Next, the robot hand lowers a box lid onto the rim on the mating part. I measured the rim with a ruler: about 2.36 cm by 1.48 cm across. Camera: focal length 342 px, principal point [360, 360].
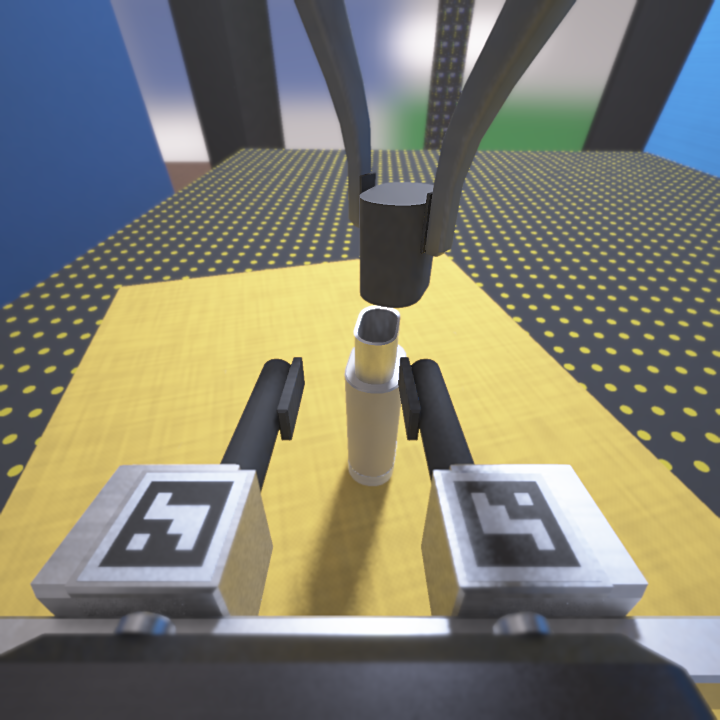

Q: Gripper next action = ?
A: Tilt the box lid's tail end 3 degrees toward the viewer, pivoting on its bottom. Twist it 13 degrees anticlockwise, as seen from its tail end. Shift the box lid 5.3 mm to the left and 4.4 mm toward the viewer. Then push it straight on.
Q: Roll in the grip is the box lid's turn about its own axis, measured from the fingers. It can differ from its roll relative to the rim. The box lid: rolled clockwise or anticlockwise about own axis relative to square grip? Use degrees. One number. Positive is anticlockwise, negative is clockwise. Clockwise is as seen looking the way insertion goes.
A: 22
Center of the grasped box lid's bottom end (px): [395, 287]
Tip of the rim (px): [378, 324]
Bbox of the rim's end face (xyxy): [354, 306, 400, 345]
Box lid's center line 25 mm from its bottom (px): [401, 209]
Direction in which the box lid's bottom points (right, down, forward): [0.00, 0.79, 0.62]
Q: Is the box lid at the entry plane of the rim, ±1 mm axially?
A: No
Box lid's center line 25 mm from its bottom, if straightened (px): [401, 210]
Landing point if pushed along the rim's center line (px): [393, 317]
